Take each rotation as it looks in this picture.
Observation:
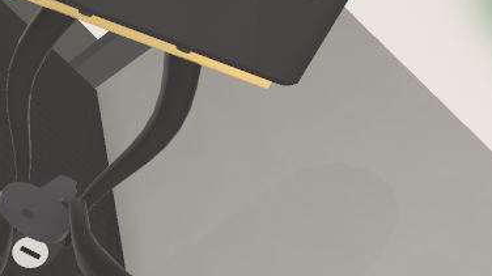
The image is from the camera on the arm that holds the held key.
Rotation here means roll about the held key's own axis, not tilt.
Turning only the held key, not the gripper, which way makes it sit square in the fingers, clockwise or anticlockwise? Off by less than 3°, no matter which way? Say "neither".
anticlockwise
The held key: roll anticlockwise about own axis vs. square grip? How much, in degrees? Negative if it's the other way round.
-31.1
